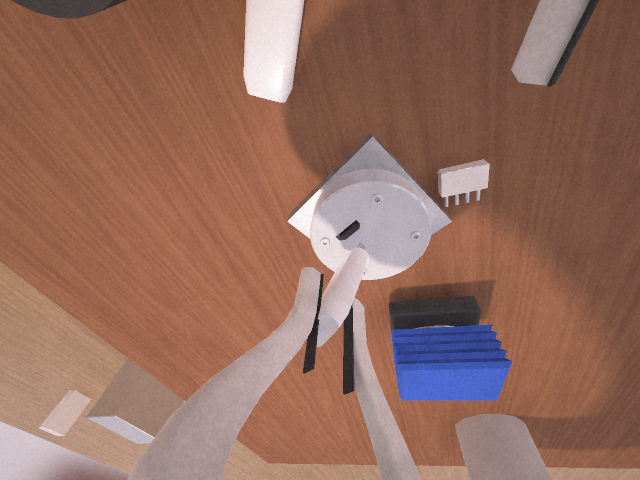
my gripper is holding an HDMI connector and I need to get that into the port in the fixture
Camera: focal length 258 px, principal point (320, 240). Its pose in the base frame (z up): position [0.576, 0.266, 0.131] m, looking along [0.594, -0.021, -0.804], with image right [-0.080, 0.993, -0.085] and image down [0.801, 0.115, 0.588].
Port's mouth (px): (348, 231)
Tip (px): (356, 254)
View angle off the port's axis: 34°
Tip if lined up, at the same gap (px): (348, 242)
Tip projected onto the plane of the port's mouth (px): (355, 243)
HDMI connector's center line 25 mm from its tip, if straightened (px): (358, 293)
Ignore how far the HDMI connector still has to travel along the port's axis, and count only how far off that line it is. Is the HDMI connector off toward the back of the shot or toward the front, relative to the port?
Toward the back
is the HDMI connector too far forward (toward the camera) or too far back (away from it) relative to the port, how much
too far back, 7 mm
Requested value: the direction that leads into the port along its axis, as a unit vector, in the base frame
[0.00, 0.00, -1.00]
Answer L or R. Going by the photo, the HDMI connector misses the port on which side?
R
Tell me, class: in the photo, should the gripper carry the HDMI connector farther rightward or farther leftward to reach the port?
It should carry it farther leftward.
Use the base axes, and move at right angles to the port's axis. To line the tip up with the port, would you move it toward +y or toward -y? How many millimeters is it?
5 mm -y
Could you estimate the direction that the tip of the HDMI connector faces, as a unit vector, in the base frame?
[0.11, 0.27, -0.96]
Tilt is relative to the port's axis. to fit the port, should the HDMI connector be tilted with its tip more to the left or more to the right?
left
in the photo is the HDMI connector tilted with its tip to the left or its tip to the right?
right
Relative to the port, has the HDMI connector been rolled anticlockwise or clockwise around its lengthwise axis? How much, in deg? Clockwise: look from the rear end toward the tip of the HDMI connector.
15° anticlockwise
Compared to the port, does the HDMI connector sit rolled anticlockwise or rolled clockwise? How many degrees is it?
15° anticlockwise
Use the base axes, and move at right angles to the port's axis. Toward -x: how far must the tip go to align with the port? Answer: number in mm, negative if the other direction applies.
7
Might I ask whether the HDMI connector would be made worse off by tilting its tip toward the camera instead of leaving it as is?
No
